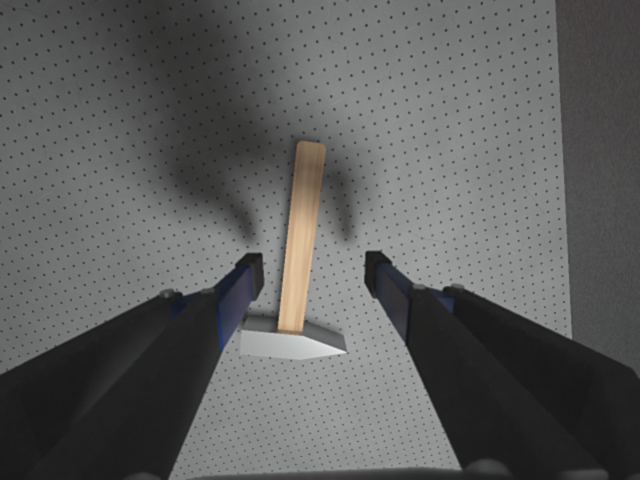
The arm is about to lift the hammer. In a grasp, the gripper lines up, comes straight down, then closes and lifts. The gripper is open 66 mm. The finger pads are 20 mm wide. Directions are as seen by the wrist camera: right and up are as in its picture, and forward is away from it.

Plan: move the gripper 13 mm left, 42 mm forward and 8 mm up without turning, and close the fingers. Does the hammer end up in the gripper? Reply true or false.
true

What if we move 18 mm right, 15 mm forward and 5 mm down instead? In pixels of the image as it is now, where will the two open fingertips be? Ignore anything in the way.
(293, 272) and (384, 271)

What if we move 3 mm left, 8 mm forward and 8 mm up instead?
(262, 256) and (357, 255)
